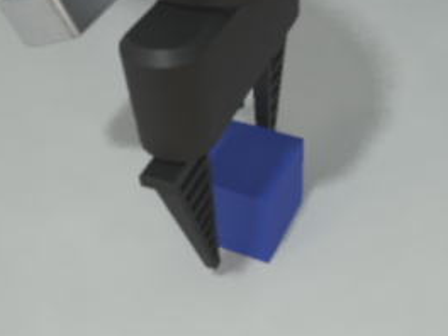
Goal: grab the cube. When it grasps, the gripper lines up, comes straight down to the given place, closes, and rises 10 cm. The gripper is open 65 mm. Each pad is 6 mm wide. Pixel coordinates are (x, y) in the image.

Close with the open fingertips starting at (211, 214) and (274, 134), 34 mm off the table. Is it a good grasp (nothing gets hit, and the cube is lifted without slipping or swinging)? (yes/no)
yes
